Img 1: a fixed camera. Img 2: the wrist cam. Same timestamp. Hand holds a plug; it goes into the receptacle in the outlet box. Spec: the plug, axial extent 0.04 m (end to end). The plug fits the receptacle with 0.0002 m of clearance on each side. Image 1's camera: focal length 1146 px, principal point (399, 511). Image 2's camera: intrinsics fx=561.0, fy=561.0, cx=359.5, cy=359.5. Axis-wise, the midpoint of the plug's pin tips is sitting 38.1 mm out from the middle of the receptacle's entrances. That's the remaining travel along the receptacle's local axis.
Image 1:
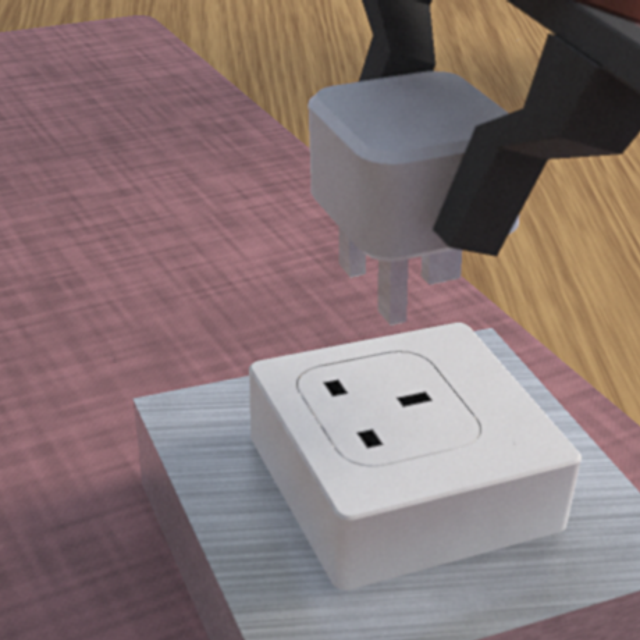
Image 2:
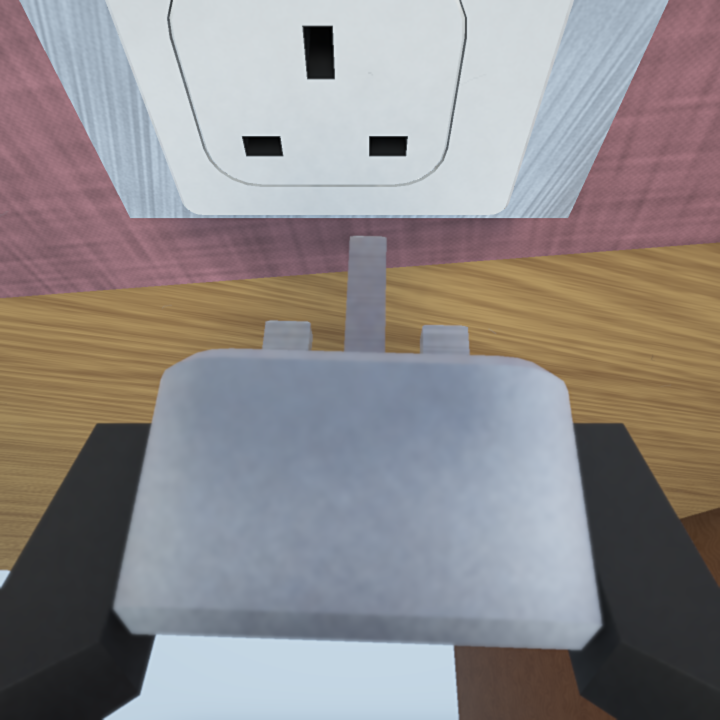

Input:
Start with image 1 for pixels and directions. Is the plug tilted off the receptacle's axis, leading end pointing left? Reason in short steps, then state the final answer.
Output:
Leading end at (410, 285)
30 mm back along its center line: (414, 156)
If it were straight, that would be at (421, 158)
The difference has a component of 7.0 px left
At about 4.84 px/mm, that's 7.0 / 4.84 = 1.4 mm
Its rear end leans asin(1.4 / 30) = 3° that way, so its leading end points right
So: No
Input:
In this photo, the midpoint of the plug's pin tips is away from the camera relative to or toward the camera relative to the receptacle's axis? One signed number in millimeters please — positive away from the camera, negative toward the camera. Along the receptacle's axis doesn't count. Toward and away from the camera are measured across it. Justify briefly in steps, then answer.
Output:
Image 1: leading end at (410, 285), receptacle at (387, 405)
Image 2: leading end at (367, 291), receptacle at (322, 98)
Let g be the gap along the axis, d the offset away from image 1's camera, and s the offset to the right in image 1
s ≈ 3.2 mm
In image 1 it looks 27.0 mm out along the axis: 0.81 g + 0.59 d = 27.0
In image 2 it looks 6.9 mm across the axis (right is positive): -0.93 d + 0.36 s = 6.9
Solving: g = 37.8 mm, d = -6.2 mm
So: -6.2
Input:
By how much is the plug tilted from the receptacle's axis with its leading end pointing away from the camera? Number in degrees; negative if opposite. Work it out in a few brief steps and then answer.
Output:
If it were straight, the plug would be seen about 60° from end-on
It's seen about 60° from end-on
Its rear end leans 60 - 60 = 0°
So: 0
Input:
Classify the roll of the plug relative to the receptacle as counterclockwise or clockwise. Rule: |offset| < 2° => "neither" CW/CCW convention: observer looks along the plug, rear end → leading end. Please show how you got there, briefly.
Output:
Across its leading end, its midline runs from (363, 295) to (456, 275)
Matched to the receptacle, that would run from (363, 295) to (456, 275)
So it's rolled about 0°
So: neither
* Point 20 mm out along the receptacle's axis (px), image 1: (392, 337)
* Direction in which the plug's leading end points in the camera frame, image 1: [-0.02, 0.76, 0.66]
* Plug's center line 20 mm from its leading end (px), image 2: (362, 441)
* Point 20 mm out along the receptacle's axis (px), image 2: (317, 189)
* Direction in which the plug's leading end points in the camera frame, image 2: [0.03, -0.89, 0.45]
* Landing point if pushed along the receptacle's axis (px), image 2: (365, 98)
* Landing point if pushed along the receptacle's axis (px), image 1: (399, 421)
